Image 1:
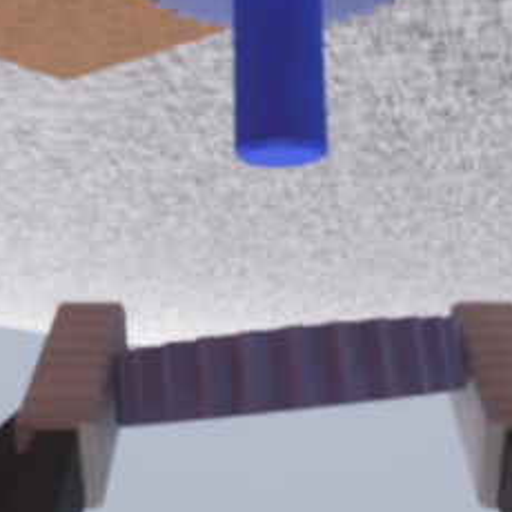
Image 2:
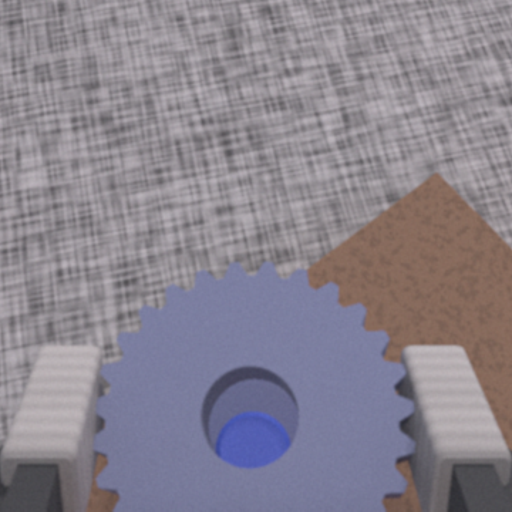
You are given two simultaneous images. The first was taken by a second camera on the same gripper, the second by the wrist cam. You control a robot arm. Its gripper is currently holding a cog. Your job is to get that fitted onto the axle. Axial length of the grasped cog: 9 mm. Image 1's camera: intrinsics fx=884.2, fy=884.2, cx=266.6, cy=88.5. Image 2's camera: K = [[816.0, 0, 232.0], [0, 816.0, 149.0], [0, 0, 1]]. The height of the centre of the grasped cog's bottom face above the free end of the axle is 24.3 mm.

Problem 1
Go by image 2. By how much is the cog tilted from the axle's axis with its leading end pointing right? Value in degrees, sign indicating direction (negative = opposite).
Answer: 5

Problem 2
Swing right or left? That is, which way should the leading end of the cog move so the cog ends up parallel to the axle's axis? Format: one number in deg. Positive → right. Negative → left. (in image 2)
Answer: -5

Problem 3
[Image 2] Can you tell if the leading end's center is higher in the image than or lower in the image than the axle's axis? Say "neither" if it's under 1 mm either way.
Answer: neither
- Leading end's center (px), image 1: (285, 338)
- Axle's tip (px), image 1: (281, 158)
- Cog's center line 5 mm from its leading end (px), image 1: (289, 378)
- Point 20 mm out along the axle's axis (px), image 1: (284, 304)
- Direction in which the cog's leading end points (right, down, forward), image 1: [-0.10, -0.94, 0.33]
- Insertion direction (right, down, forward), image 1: [-0.02, -0.95, 0.32]
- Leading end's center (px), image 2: (254, 426)
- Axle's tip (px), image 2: (253, 450)
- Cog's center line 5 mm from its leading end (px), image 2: (251, 420)
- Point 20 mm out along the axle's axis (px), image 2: (254, 431)
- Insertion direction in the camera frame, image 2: [0.02, 0.47, 0.88]
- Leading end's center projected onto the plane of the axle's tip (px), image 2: (253, 450)
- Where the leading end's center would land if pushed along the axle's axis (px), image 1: (280, 158)
